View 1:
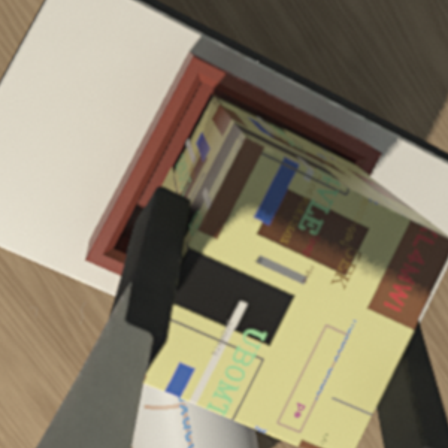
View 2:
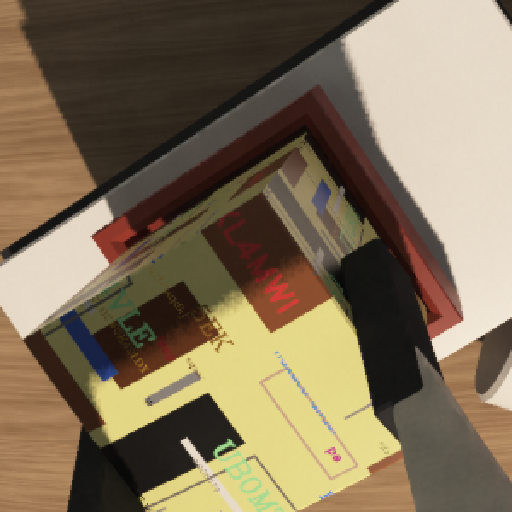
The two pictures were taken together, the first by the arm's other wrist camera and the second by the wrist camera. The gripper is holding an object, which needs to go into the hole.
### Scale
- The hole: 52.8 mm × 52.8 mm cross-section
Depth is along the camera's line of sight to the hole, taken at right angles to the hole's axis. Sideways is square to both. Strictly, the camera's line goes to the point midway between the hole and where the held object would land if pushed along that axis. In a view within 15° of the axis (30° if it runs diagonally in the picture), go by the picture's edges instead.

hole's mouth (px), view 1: (239, 204)
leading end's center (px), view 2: (278, 276)
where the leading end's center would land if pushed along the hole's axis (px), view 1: (245, 206)
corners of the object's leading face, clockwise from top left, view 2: (135, 242), (308, 131), (425, 307), (250, 406)
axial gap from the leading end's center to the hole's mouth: 0 mm
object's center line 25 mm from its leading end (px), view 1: (260, 235)
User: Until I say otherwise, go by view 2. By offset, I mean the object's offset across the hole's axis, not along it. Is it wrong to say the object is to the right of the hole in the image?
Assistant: No
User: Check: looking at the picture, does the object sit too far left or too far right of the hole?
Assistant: Too far right
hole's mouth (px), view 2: (273, 281)
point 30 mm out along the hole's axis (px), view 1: (256, 240)
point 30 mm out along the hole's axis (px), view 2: (251, 325)
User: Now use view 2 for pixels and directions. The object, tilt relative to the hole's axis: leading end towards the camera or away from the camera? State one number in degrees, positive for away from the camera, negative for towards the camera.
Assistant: 0.1
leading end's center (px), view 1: (246, 206)
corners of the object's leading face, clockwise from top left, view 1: (210, 92), (356, 166), (280, 317), (128, 249)
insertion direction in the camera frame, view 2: [0.18, -0.05, 0.98]
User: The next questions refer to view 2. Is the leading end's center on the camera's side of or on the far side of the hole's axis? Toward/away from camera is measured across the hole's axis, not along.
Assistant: camera's side
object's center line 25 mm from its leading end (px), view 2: (261, 311)
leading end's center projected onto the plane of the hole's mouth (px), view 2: (278, 275)
